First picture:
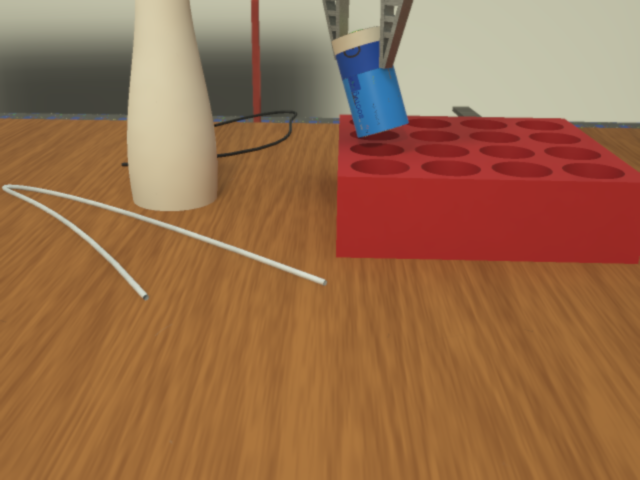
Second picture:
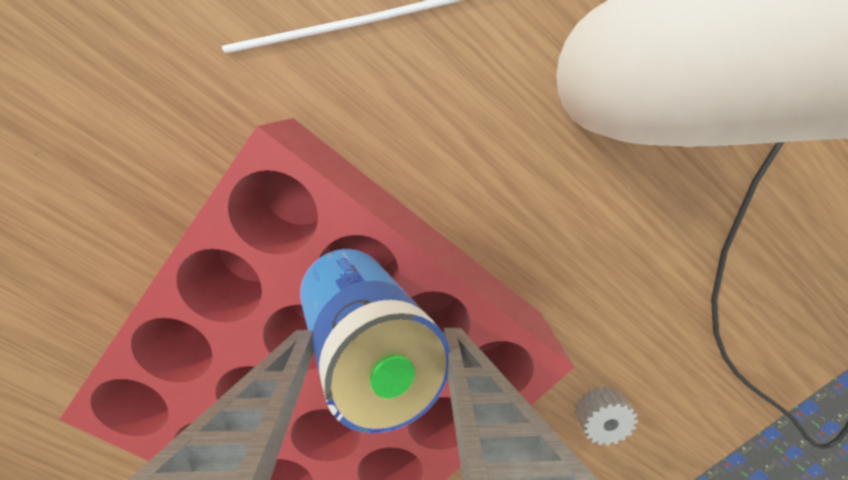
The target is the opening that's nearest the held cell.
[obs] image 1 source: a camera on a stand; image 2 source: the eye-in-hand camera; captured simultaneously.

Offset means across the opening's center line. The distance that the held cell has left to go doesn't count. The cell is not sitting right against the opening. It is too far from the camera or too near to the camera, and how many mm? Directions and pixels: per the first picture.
Too near to the camera, by 2 mm.
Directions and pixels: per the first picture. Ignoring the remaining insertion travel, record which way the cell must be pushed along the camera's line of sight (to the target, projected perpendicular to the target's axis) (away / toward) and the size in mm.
Away, 2 mm
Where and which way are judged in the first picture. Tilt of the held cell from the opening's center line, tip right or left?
Right
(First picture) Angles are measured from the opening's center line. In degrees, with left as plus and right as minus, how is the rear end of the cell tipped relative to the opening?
+18°
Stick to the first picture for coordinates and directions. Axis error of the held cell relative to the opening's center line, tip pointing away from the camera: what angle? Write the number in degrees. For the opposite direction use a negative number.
-11
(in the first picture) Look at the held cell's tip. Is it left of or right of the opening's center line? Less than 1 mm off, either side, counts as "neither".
Right
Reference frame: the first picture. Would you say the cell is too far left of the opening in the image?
No
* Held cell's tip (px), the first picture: (383, 130)
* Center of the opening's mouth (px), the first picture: (377, 149)
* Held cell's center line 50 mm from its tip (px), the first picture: (362, 51)
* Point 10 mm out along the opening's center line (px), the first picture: (377, 133)
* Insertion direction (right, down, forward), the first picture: [-0.01, 0.93, 0.37]
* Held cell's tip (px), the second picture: (344, 290)
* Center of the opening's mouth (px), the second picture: (357, 273)
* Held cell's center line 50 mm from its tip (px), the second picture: (379, 353)
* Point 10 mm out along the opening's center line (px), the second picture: (355, 284)
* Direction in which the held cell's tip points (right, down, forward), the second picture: [-0.38, -0.23, 0.90]
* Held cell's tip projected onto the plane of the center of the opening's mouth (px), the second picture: (348, 275)
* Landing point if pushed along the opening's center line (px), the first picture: (382, 150)
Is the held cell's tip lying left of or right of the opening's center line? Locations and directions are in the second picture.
Left
